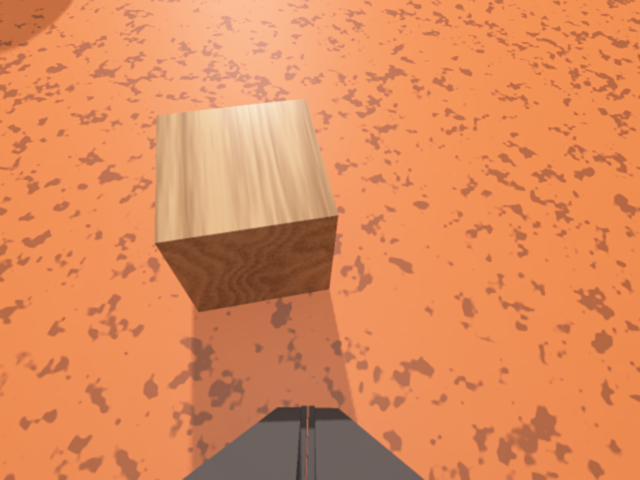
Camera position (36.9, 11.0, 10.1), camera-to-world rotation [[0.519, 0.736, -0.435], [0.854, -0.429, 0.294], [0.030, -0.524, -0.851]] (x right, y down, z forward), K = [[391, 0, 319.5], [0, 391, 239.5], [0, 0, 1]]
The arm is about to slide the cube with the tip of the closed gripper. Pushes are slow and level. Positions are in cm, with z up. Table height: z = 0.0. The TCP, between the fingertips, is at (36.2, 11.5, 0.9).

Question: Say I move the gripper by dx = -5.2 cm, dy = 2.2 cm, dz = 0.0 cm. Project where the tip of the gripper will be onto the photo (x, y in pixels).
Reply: (281, 214)

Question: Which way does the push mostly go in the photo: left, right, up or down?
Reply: up

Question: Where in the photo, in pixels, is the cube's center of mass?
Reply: (250, 209)

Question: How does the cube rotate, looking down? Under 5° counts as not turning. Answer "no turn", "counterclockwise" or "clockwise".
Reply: counterclockwise
